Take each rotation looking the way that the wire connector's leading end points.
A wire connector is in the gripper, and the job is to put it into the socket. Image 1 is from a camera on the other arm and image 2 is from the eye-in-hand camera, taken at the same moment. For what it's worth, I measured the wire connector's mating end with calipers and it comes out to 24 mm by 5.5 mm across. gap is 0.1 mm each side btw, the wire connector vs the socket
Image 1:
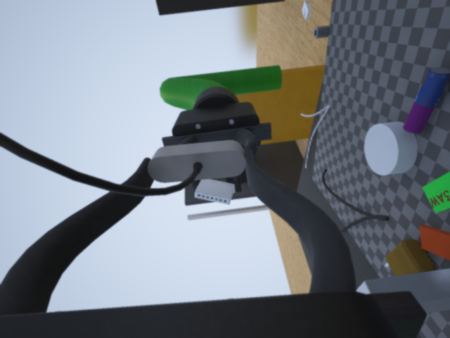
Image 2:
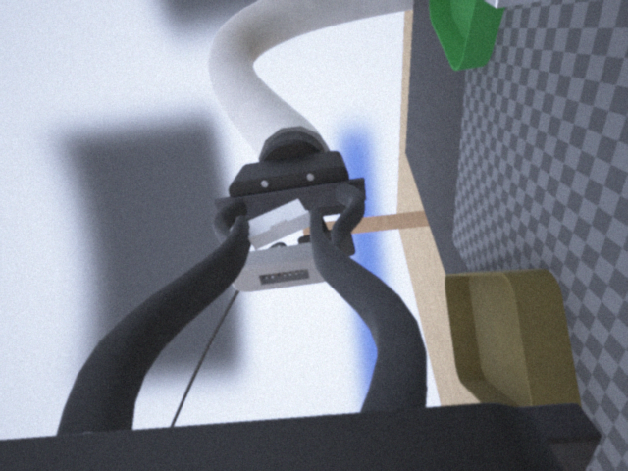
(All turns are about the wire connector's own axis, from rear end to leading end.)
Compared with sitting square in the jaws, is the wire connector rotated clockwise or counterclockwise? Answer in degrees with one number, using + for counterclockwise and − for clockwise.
13
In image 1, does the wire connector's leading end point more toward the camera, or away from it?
Toward
